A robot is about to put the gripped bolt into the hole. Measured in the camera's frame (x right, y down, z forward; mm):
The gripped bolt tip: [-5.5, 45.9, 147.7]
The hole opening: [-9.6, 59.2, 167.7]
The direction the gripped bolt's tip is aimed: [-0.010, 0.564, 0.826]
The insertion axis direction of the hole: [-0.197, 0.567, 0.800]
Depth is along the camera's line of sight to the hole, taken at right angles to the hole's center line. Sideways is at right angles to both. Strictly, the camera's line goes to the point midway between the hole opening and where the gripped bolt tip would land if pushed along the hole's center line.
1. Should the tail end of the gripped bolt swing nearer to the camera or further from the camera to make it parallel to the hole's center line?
further
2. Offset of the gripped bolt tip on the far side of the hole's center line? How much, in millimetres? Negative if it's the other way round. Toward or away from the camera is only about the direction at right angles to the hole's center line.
-1.0
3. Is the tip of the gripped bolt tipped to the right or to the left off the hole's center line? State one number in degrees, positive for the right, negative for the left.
+9
